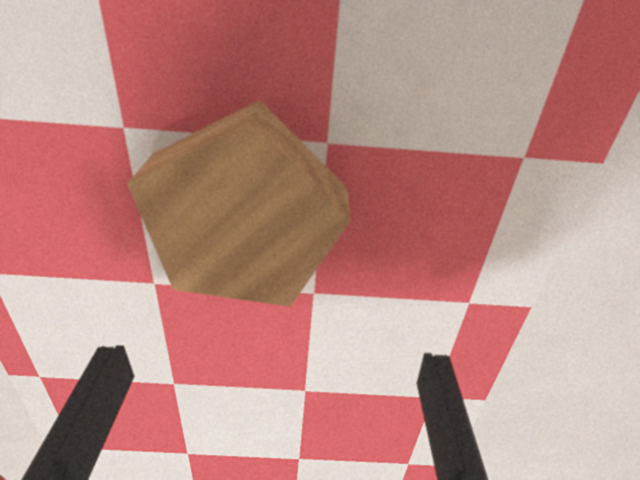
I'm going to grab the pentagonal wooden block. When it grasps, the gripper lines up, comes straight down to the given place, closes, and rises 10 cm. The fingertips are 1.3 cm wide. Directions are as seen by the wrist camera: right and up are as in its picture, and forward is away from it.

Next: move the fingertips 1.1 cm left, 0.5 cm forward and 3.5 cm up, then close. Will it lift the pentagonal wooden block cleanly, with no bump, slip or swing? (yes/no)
yes
